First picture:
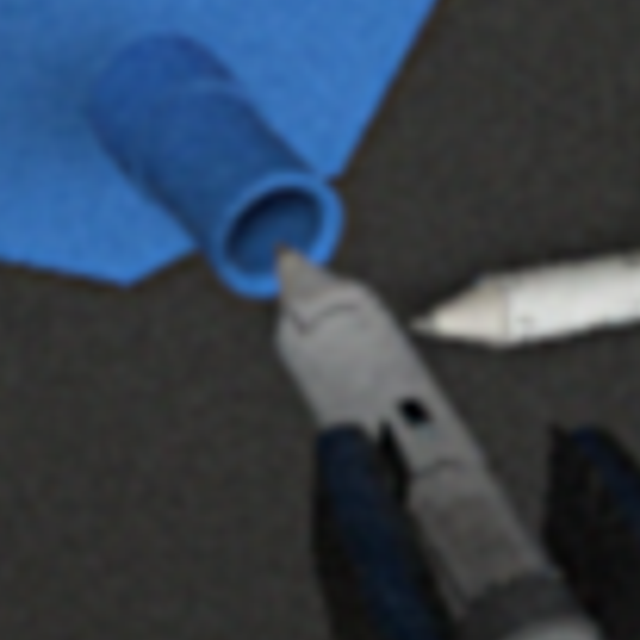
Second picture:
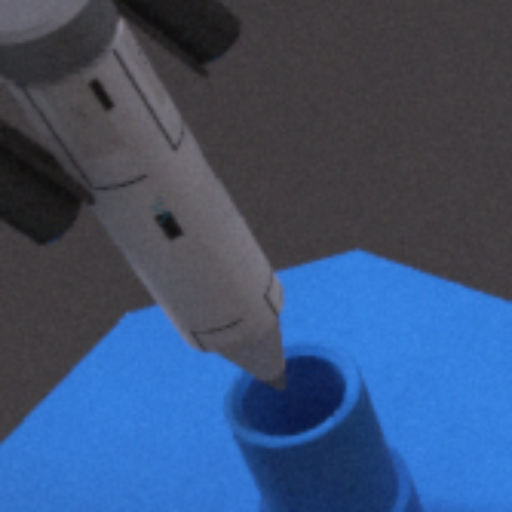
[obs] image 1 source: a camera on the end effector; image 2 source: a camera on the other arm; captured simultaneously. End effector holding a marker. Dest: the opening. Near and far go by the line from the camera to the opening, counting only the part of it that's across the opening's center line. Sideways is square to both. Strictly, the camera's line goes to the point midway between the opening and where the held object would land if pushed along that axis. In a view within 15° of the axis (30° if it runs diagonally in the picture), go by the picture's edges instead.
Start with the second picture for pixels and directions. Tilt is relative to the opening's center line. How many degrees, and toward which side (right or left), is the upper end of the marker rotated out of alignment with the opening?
6° to the left

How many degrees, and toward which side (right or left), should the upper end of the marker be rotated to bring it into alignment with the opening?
6° to the right

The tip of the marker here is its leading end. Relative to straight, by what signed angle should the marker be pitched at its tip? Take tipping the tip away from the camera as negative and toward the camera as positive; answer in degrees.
+2°

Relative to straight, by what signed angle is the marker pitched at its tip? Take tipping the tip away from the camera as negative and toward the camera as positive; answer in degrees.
-2°

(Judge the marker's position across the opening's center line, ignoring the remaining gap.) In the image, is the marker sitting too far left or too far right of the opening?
Left

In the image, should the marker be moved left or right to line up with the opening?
Right
